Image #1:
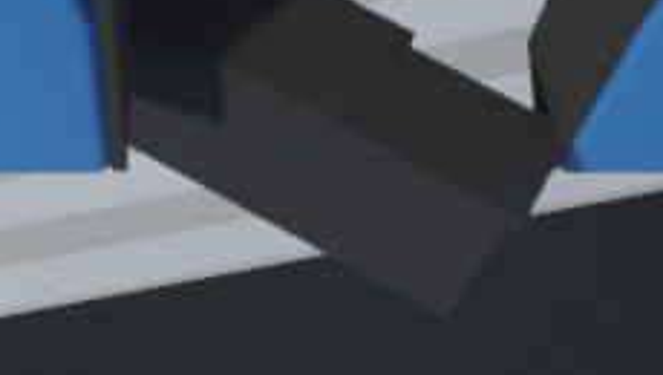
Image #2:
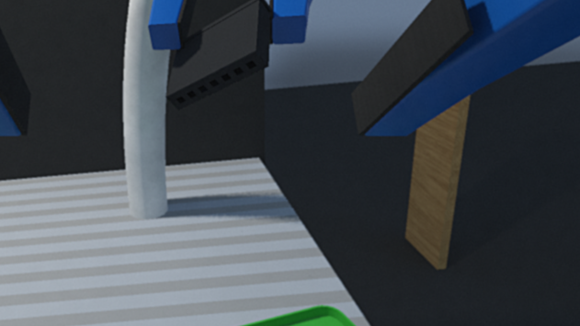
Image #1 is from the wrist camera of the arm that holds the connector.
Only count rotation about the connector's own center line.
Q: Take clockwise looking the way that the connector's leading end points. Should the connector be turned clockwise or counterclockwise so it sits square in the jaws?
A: counterclockwise

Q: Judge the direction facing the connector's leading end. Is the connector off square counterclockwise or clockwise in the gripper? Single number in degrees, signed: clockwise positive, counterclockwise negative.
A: -30

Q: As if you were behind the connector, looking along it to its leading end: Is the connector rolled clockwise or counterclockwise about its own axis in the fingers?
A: clockwise

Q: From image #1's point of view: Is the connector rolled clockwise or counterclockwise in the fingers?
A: clockwise
